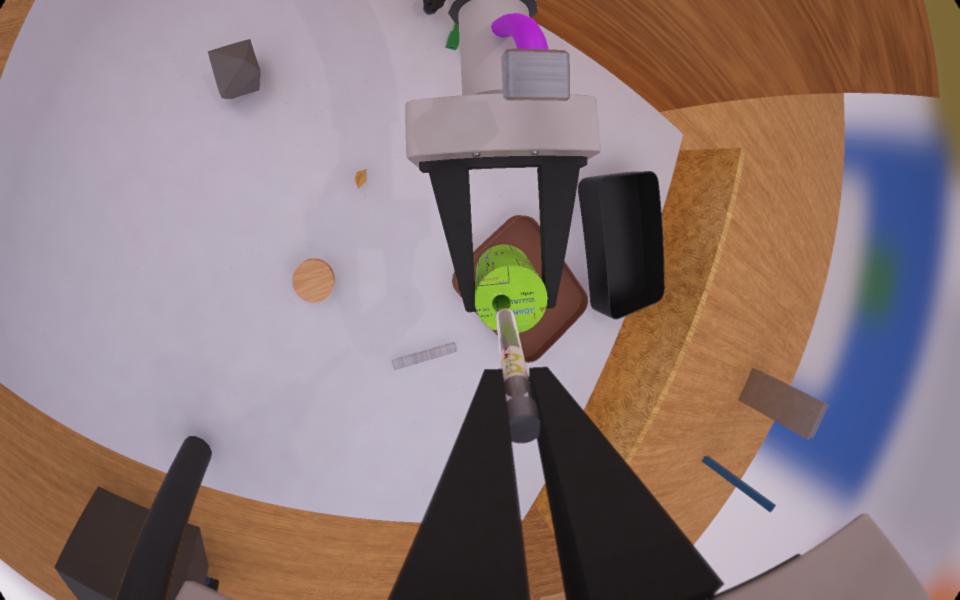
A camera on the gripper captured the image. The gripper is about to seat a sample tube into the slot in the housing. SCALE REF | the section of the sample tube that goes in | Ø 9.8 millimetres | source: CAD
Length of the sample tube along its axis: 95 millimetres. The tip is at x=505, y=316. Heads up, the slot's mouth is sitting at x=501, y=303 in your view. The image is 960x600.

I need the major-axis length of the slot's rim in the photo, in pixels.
19 px
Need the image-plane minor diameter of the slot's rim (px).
18 px
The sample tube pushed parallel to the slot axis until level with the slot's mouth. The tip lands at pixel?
x=502, y=299
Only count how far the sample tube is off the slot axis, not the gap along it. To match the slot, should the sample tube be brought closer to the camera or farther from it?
Farther
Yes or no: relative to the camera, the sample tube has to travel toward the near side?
No
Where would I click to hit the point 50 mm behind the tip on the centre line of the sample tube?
x=512, y=359
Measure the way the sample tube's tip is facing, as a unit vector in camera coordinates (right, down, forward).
[0.01, -0.32, 0.95]
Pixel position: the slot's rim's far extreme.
x=503, y=312
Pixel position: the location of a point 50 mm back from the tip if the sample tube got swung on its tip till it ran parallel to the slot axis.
x=513, y=359
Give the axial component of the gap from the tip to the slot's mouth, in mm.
27.6 mm
